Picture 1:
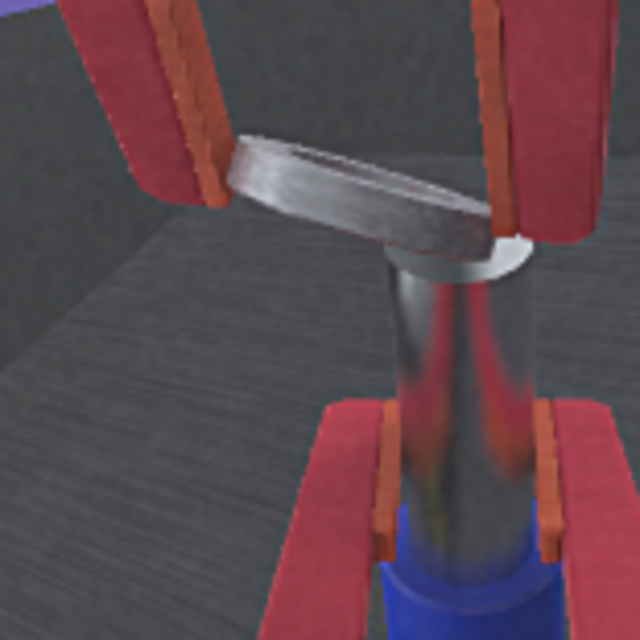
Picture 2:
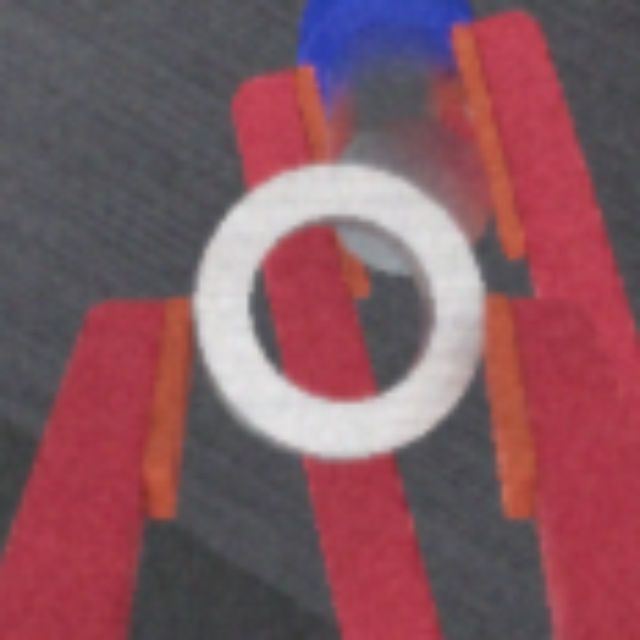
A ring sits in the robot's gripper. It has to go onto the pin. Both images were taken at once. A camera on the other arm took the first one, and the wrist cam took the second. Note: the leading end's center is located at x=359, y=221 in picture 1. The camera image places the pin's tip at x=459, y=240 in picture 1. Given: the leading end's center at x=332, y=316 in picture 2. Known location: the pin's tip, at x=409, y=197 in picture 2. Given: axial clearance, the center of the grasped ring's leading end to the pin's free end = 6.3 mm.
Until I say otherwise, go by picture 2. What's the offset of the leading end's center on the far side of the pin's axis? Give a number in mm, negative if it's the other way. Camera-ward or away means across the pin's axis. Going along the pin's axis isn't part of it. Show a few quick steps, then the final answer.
Picture 2: leading end at x=332, y=316, pin at x=409, y=197
Picture 1: leading end at x=359, y=221, pin at x=459, y=240
Let g be the gap along the axis, d the offset away from picture 2's camera, and s the offset to the right in picture 2
s ≈ -7.0 mm
In picture 2 it looks 8.7 mm out along the axis: 0.31 g + 0.95 d + 0.07 s = 8.7
In picture 1 it looks 2.0 mm out along the axis: 0.84 g - 0.53 d - 0.11 s = 2.0
Solving: g = 6.3 mm, d = 7.6 mm
=> 7.6
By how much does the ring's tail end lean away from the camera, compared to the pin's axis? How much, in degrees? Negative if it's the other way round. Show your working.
Leading end at x=332, y=316
10 mm back along its center line: x=358, y=294
If it were straight, that would be at x=332, y=364
The difference has a component of 60.0 px closer to the camera
At about 12.24 px/mm, that's 60.0 / 12.24 = 4.9 mm
Its tail end leans asin(4.9 / 10) = 29° that way, so its leading end points farther from the camera
=> -29
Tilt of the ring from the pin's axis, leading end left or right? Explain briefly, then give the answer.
Leading end at x=332, y=316
10 mm back along its center line: x=358, y=294
If it were straight, that would be at x=332, y=364
The difference has a component of 30.5 px right
At about 13.16 px/mm, that's 30.5 / 13.16 = 2.3 mm
Its tail end leans asin(2.3 / 10) = 13° that way, so its leading end points left
=> left
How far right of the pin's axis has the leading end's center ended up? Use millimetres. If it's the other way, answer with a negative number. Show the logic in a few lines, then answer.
Leading end at x=332, y=316, pin at x=409, y=197
Gap along the axis ≈ 6.3 mm
Pushed straight on, it lands at x=332, y=288
Its miss has a component of 82.8 px left
Scale that way ≈ 11.91 px/mm
Offset = 82.8 / 11.91 = 7.0 mm
=> -7.0
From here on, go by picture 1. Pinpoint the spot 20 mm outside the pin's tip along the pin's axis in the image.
x=450, y=39
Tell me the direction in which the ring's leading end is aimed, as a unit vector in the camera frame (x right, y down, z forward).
[-0.29, 0.94, 0.17]
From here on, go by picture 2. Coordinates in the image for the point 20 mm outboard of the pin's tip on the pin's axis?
x=421, y=281
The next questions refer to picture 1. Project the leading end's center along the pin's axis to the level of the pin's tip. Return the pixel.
x=365, y=282
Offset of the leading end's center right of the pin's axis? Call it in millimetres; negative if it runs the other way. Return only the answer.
-8.6
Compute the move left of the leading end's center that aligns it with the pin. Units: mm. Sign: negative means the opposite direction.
-8.6
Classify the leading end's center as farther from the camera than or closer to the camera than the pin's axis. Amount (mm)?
closer, 5.7 mm
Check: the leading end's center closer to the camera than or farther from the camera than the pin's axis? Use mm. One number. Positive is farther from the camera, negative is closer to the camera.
-5.7
